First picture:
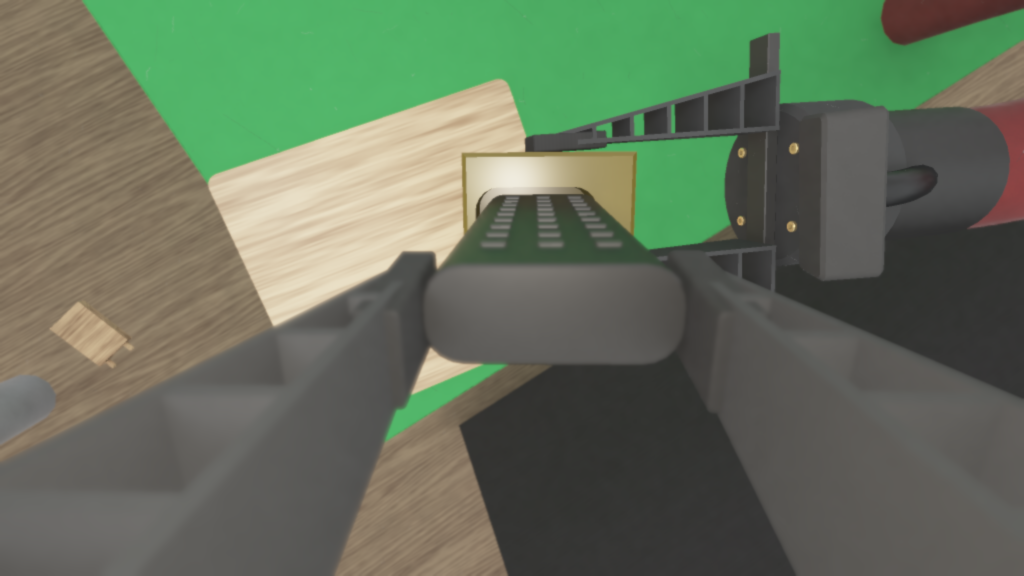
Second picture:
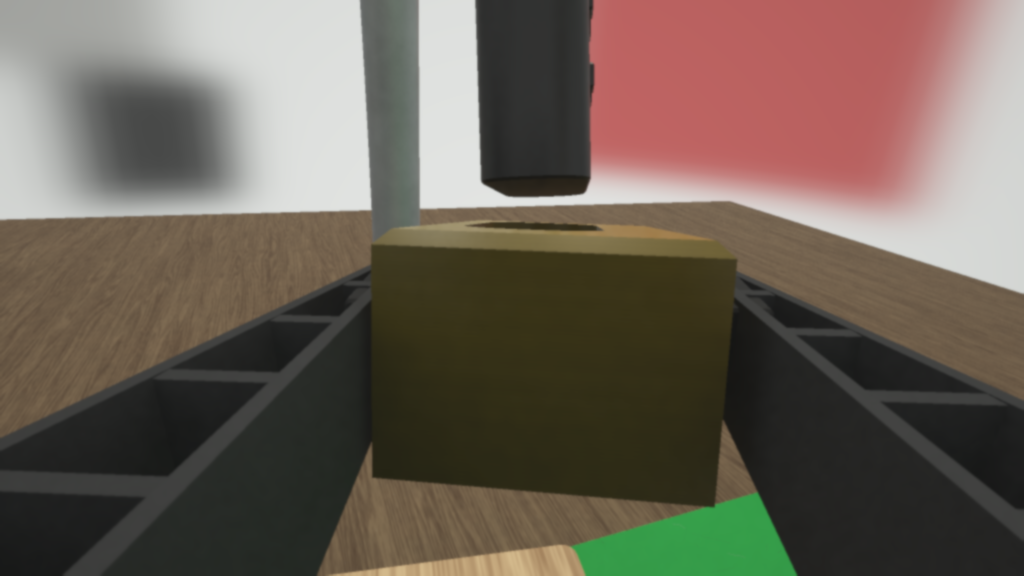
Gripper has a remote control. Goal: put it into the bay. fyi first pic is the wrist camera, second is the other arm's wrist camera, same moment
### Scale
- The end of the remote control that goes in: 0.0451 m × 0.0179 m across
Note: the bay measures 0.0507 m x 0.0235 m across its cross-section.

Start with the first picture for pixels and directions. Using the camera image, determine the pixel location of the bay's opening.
[536, 215]
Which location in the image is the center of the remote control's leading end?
[542, 216]
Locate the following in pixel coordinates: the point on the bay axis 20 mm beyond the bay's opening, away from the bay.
[538, 219]
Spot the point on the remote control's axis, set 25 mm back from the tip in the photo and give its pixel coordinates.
[543, 225]
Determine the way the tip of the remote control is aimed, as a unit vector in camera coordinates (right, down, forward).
[0.04, -0.26, 0.97]
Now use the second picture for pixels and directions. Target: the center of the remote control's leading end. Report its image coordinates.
[540, 189]
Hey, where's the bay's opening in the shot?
[539, 225]
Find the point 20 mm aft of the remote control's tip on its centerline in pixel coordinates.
[538, 81]
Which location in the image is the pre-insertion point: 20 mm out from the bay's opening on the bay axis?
[543, 120]
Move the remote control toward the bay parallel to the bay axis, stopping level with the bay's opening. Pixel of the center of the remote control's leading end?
[539, 225]
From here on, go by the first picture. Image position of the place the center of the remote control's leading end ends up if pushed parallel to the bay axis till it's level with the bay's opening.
[541, 215]
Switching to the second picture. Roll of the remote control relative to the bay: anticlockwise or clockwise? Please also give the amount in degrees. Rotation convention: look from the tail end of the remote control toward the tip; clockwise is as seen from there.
0°
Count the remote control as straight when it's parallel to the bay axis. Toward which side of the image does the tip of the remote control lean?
Right
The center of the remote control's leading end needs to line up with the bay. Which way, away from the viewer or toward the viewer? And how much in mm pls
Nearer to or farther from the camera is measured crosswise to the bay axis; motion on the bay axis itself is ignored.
2.2 mm away
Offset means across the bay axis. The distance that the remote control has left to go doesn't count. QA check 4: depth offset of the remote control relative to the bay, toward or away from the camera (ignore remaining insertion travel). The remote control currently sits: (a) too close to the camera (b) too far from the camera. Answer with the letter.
a
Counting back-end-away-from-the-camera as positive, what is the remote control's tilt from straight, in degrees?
2 degrees
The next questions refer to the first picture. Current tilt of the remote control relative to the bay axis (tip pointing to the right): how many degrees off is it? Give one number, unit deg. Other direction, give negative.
2
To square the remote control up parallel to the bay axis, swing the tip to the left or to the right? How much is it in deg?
2° left
